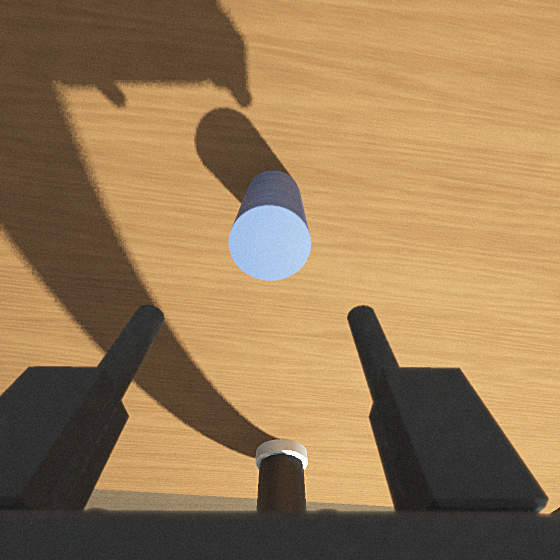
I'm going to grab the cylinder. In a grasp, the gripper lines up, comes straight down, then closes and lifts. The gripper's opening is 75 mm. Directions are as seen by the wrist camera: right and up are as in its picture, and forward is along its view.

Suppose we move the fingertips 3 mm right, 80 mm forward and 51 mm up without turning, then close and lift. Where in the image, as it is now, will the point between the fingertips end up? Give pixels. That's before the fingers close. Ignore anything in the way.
(270, 227)

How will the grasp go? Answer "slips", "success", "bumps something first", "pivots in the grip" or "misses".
success

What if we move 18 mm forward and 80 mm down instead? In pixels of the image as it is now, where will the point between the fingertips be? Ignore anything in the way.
(259, 475)

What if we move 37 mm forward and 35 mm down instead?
(261, 369)

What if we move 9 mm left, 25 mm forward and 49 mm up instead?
(242, 210)

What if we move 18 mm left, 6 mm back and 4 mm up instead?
(209, 305)
